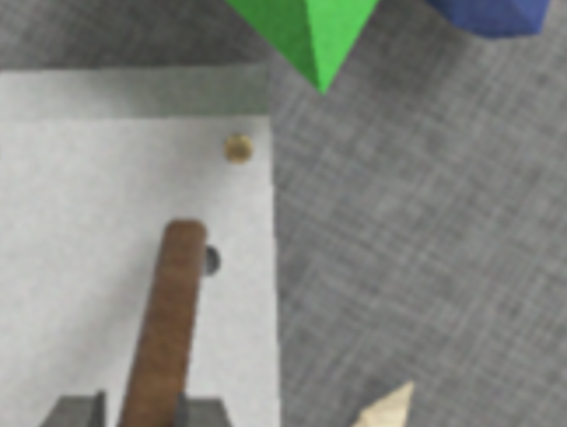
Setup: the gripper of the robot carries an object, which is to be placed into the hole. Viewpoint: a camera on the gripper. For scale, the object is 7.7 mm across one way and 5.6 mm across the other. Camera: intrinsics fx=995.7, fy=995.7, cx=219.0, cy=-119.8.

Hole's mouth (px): [198, 261]
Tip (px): [185, 234]
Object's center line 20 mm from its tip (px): [173, 296]
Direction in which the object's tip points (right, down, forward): [0.05, -0.11, 0.99]
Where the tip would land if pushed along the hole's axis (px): [186, 228]
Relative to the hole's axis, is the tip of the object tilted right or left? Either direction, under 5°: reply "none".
none
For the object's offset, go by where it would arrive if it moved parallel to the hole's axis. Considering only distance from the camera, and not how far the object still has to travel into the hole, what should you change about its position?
Move it farther from the camera
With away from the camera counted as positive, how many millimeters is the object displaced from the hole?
-5.5 mm
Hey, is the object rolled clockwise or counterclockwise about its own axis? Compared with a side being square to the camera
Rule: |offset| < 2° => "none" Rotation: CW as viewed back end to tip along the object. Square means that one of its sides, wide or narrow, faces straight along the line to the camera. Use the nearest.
Counterclockwise
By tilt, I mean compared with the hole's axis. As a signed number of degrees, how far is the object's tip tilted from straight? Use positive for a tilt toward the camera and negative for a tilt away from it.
+3°
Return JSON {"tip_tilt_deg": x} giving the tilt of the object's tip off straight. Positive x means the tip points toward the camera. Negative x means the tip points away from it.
{"tip_tilt_deg": 3}
